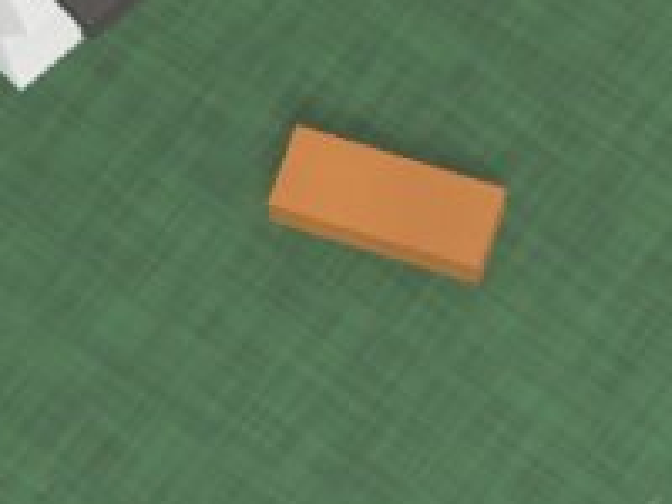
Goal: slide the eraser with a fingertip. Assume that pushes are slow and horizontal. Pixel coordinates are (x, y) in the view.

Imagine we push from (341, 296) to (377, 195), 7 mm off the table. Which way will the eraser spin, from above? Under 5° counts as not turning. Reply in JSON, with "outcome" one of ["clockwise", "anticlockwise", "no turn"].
{"outcome": "clockwise"}
